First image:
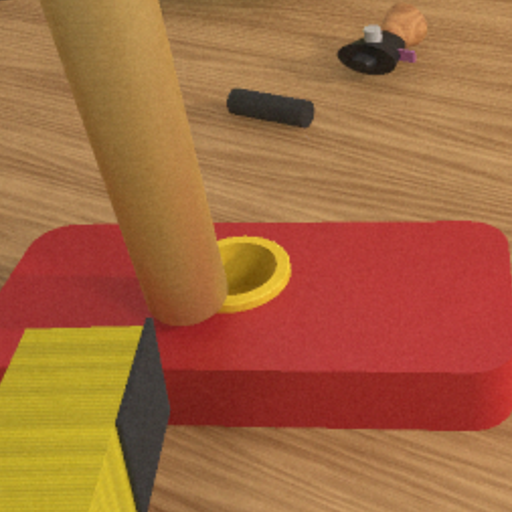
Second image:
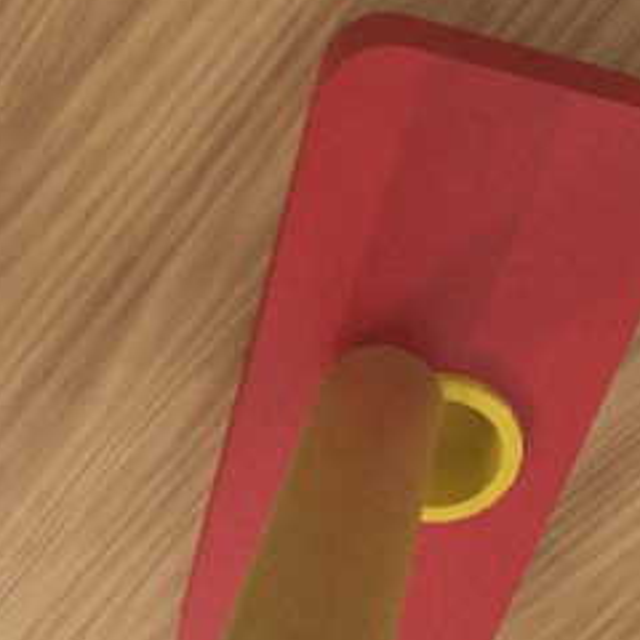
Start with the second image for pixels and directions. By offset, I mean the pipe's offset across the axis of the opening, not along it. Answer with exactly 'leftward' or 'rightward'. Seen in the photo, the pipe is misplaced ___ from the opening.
leftward
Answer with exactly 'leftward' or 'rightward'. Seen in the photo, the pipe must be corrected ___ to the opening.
rightward
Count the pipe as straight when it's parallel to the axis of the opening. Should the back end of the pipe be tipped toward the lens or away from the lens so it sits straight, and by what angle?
Away from the lens, 2°
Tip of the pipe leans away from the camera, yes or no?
Yes
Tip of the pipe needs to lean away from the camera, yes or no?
No
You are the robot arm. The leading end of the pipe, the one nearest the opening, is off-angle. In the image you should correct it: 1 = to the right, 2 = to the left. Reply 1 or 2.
2
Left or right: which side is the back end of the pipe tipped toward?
Left
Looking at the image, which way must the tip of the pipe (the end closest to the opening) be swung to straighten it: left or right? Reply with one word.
left
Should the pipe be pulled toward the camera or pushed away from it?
pushed
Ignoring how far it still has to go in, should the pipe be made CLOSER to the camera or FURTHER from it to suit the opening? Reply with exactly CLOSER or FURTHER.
FURTHER
